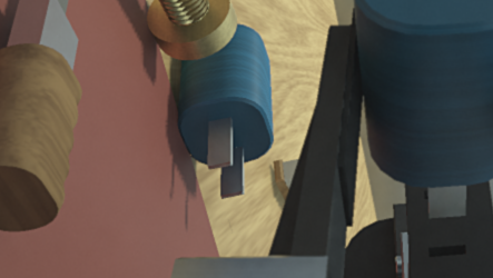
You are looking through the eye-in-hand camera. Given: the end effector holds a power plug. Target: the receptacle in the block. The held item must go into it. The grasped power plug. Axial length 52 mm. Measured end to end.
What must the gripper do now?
It's lined up and straight, so guide it straight in.

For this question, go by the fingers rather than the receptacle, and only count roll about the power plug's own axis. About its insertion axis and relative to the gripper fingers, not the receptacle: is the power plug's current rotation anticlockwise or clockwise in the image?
anticlockwise

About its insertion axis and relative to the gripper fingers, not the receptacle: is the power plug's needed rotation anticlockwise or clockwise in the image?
clockwise

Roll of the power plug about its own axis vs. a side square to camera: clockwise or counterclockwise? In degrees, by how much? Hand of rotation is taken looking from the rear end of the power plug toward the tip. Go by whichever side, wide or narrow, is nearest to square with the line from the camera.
4 degrees counterclockwise

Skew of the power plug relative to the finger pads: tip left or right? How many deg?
0 degrees
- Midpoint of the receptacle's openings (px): [444, 221]
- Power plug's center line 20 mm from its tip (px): [443, 110]
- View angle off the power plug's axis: 36 degrees
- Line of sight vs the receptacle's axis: 34 degrees
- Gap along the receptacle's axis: 11.3 mm
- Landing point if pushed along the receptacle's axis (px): [444, 221]
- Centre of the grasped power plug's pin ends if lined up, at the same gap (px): [444, 185]
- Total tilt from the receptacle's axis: 0 degrees
